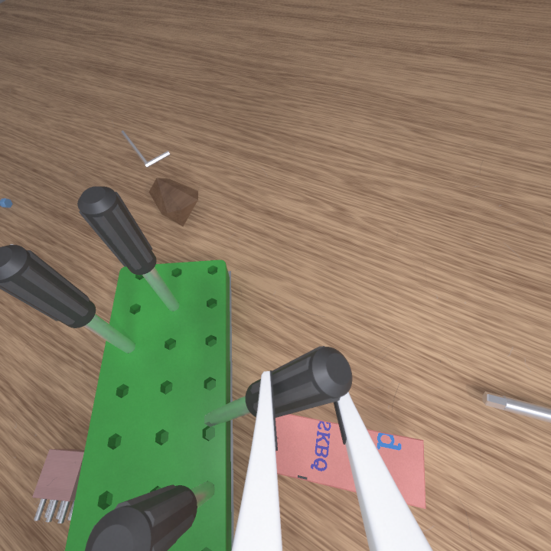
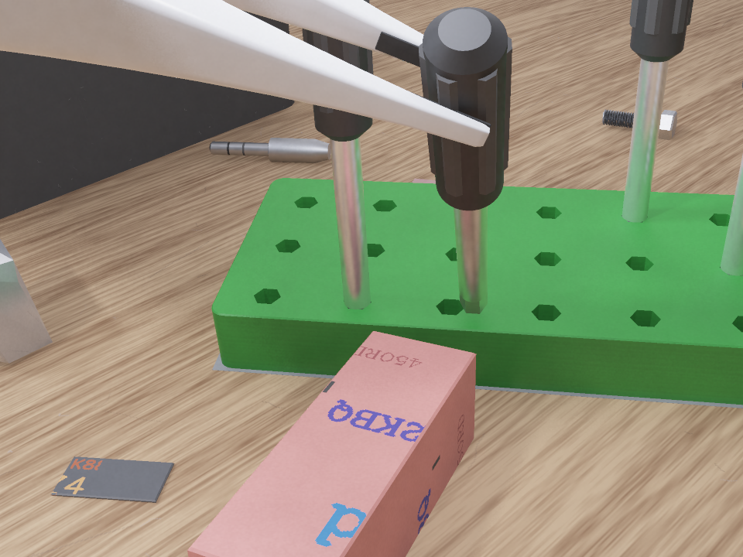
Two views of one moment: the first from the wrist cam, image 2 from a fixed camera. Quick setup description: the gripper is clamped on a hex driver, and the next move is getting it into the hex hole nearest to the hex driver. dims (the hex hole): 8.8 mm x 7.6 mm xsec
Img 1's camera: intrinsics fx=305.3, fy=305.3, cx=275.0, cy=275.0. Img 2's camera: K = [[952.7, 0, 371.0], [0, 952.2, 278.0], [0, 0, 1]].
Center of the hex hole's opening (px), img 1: [208, 432]
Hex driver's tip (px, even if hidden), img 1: [209, 419]
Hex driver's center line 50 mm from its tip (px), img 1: [243, 406]
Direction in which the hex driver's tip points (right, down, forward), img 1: [-0.48, 0.47, 0.74]
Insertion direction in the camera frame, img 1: [0.00, 0.49, 0.87]
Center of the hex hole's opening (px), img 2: [450, 306]
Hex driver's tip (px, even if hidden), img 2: [473, 303]
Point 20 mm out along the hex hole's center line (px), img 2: [450, 252]
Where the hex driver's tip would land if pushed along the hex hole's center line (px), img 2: [473, 310]
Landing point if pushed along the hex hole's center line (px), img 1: [210, 419]
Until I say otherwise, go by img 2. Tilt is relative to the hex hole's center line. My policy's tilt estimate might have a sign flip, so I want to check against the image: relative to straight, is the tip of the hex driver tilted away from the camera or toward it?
The tip is tilted away from the camera.
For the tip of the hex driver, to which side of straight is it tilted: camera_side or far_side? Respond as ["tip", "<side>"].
["tip", "far_side"]
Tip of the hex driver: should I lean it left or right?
Left.
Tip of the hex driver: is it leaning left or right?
Right.
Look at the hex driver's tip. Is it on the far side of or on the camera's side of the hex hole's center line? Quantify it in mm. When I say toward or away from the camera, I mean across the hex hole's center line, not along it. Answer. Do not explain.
Camera's side, 2 mm
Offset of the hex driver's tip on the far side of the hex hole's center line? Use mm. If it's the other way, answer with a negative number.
-2
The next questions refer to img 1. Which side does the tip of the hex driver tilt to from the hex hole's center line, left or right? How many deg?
Left, 29°
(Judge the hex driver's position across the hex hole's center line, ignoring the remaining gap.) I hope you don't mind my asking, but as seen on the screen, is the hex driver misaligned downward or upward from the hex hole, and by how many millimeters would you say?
Upward, 7 mm
